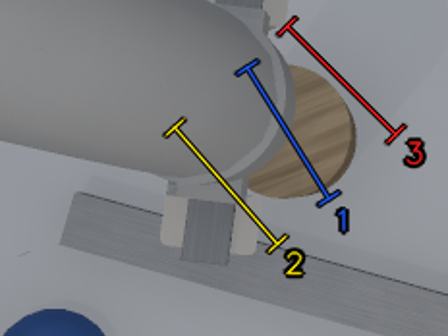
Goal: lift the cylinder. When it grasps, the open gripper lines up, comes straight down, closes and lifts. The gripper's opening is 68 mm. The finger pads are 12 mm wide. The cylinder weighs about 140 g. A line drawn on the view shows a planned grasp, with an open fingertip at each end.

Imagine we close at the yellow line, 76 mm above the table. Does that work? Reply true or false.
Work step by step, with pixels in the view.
Open fingertips: (174, 127) and (277, 244)
Way in: clear.
The fingers overlap it by 11 mm from their tips.
They meet a corner or a slope.
That's too steep for friction to hold.
Answer: false
